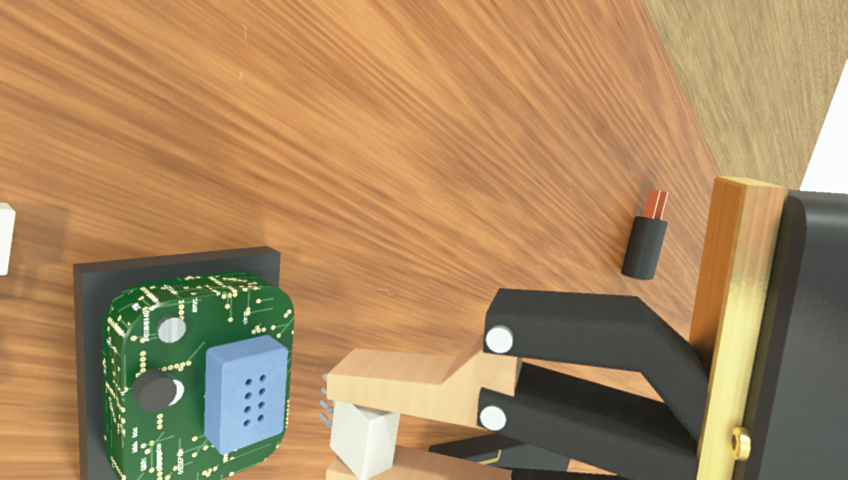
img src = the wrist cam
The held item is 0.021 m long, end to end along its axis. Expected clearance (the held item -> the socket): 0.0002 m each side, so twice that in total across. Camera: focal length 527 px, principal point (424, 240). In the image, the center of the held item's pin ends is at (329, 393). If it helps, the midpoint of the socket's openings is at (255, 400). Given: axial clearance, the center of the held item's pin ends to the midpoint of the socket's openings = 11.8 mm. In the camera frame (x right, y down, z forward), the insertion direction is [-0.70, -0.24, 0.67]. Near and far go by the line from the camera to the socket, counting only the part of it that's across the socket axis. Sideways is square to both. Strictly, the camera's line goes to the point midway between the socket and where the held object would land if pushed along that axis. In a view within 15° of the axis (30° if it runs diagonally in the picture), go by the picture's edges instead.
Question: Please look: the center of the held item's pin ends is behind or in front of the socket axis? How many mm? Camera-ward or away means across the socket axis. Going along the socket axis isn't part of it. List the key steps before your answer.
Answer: Leading end at (329, 393), socket at (255, 400)
Gap along the axis ≈ 11.8 mm
Pushed straight in, it lands at (302, 372)
Its miss has a component of 17.7 px away from the viewer
Scale that way ≈ 3.08 px/mm
Offset = 17.7 / 3.08 = 5.7 mm
Answer: 5.7 mm behind
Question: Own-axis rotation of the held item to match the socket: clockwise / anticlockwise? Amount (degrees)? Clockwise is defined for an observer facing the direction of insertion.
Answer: 2 degrees clockwise
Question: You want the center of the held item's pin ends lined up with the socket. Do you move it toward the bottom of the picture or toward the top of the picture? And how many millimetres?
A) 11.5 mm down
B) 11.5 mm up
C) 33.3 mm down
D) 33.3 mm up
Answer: A
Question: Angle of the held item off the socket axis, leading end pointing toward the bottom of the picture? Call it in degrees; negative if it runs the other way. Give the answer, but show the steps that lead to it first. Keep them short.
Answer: Leading end at (329, 393)
20 mm back along its center line: (380, 443)
If it were straight, that would be at (385, 435)
The difference has a component of 9.8 px toward the bottom of the picture
At about 5.07 px/mm, that's 9.8 / 5.07 = 1.9 mm
Its rear end leans asin(1.9 / 20) = 5° that way, so its leading end points toward the top of the picture
Answer: -5
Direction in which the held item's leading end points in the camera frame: [-0.65, -0.32, 0.69]
